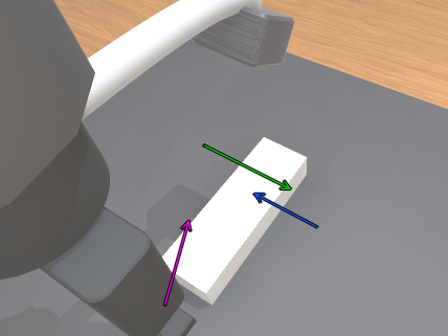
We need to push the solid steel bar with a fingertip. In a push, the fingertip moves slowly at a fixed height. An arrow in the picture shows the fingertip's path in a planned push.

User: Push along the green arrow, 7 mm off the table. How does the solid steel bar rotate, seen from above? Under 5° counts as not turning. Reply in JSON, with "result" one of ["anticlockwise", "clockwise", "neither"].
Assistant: {"result": "clockwise"}
